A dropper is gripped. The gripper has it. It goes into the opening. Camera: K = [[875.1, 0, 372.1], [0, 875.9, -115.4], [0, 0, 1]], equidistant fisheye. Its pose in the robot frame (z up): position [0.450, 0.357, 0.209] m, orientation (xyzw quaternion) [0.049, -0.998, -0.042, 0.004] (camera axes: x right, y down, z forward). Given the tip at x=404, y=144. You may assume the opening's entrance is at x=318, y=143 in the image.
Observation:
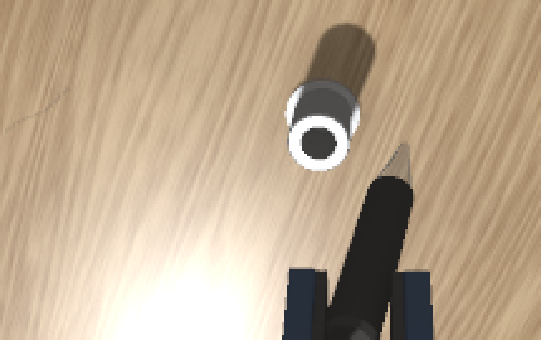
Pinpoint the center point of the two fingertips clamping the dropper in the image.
x=359, y=289

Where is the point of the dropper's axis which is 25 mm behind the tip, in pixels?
x=385, y=212

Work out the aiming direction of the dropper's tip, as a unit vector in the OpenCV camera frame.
[0.17, -0.22, 0.96]

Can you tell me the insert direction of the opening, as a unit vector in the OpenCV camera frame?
[0.00, -0.08, 1.00]

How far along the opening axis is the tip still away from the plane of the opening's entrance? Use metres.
0.0204 m

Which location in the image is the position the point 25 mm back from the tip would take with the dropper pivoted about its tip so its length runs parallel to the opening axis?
x=410, y=196

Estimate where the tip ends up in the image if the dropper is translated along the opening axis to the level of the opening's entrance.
x=401, y=111

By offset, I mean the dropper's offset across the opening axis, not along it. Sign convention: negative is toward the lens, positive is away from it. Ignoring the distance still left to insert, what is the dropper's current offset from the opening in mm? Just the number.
-8.4

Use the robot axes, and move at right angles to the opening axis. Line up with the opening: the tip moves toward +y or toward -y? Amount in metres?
0.0096 m +y

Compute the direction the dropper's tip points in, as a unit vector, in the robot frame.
[-0.16, -0.16, -0.98]

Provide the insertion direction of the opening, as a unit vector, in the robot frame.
[0.00, 0.00, -1.00]

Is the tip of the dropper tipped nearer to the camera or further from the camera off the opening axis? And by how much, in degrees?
8° nearer

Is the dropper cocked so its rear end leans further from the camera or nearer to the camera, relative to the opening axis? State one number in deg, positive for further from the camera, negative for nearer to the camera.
8

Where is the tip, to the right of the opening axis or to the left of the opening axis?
Right

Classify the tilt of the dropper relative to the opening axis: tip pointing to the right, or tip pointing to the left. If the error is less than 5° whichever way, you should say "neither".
Right

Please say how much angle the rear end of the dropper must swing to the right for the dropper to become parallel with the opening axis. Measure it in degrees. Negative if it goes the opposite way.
10

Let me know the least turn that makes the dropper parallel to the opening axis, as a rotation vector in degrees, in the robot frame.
[9, -9, 0]
